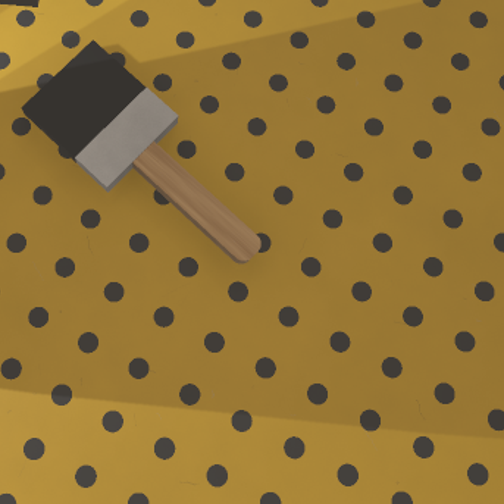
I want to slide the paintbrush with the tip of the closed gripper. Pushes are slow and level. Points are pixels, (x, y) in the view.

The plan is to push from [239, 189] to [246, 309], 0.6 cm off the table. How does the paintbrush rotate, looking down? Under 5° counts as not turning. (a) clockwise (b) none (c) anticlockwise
a
